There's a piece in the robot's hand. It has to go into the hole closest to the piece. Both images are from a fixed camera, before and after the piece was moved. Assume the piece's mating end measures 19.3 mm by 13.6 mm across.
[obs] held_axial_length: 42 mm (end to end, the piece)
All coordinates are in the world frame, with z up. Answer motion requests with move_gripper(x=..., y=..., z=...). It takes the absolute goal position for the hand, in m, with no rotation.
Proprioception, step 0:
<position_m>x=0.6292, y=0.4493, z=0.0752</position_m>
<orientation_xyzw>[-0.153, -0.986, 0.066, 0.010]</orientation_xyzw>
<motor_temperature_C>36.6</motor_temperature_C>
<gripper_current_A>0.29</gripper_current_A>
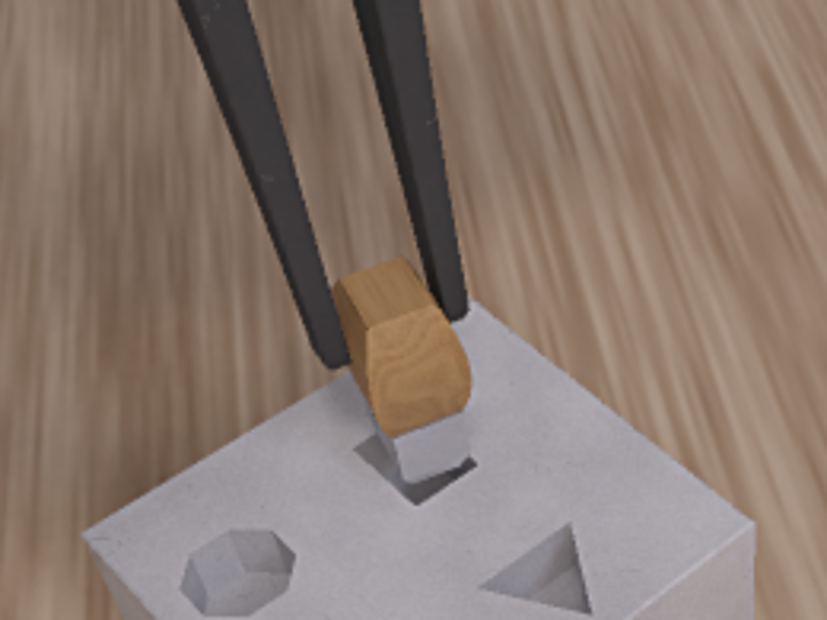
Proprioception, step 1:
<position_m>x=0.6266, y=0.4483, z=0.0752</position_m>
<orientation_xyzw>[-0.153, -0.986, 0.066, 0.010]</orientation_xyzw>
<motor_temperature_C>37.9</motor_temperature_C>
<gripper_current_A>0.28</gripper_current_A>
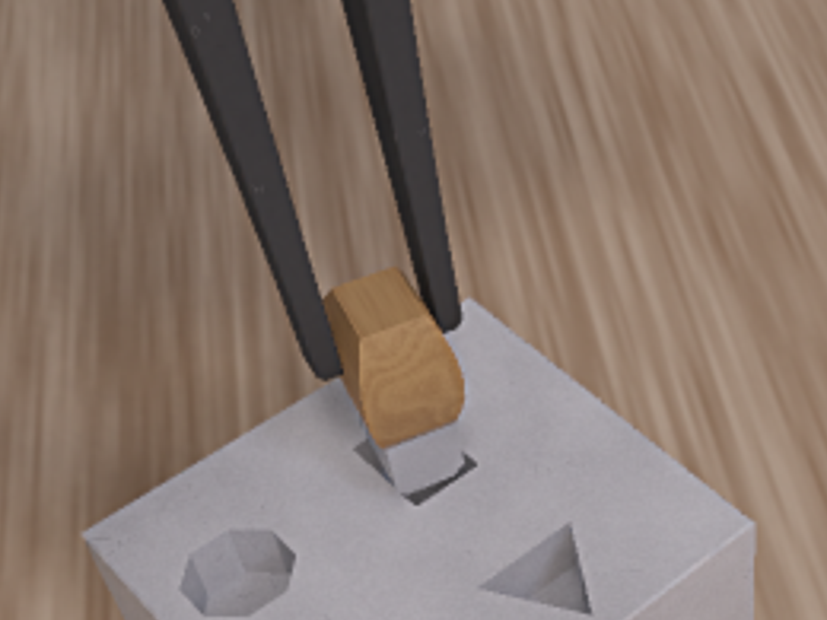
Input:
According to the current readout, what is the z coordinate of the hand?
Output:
0.0752 m
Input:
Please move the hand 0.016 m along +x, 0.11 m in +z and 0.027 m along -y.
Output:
move_gripper(x=0.6426, y=0.4213, z=0.1852)
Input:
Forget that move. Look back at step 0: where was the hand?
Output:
x=0.6292, y=0.4493, z=0.0752
